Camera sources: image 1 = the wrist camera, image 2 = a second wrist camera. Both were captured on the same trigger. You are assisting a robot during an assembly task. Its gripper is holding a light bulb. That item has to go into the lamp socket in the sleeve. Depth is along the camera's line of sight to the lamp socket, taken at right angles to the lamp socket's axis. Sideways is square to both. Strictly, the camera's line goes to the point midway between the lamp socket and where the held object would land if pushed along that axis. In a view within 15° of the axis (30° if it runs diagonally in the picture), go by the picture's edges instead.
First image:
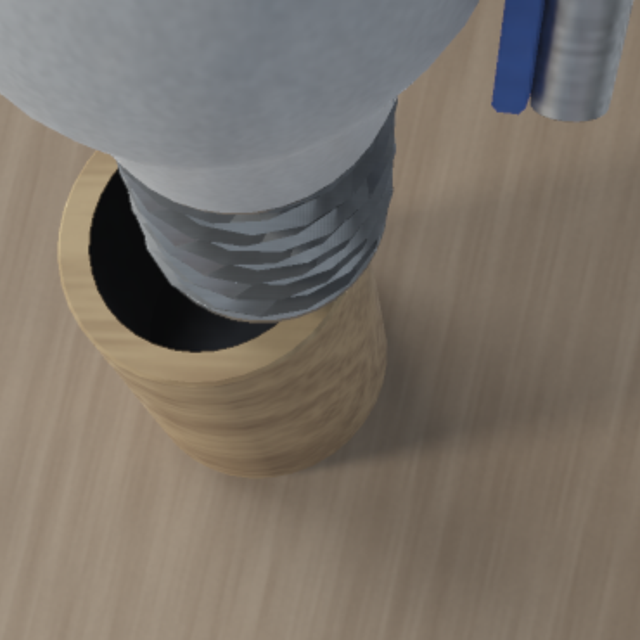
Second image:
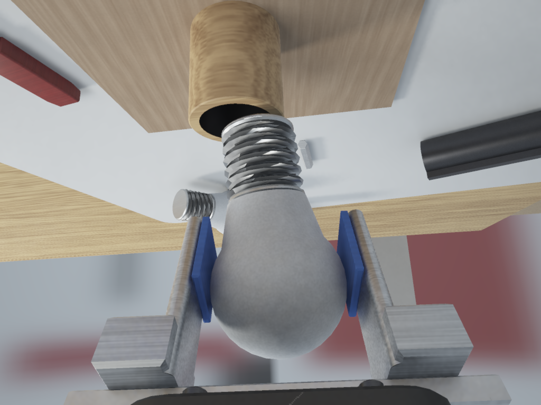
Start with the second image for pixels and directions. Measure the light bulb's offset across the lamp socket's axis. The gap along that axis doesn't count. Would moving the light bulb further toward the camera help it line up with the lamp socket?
No
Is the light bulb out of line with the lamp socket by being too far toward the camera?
Yes
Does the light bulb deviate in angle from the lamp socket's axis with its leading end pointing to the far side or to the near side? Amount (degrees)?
0°
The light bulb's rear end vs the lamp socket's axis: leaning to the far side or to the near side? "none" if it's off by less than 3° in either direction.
none
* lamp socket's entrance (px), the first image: (205, 234)
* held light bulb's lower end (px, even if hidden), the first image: (267, 208)
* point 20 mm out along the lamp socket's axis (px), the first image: (158, 134)
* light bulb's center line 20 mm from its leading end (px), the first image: (248, 102)
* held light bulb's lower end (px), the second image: (257, 130)
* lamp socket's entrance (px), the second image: (237, 123)
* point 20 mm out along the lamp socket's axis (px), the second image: (237, 176)
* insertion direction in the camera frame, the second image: [-0.04, -0.96, 0.27]
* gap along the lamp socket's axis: 4.3 mm
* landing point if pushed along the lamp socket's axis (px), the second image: (257, 119)
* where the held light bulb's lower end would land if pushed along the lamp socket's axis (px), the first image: (273, 227)
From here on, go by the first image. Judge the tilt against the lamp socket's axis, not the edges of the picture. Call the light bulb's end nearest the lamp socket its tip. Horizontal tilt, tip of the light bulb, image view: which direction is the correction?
Right
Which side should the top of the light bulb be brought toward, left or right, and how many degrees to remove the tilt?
Left, 4°
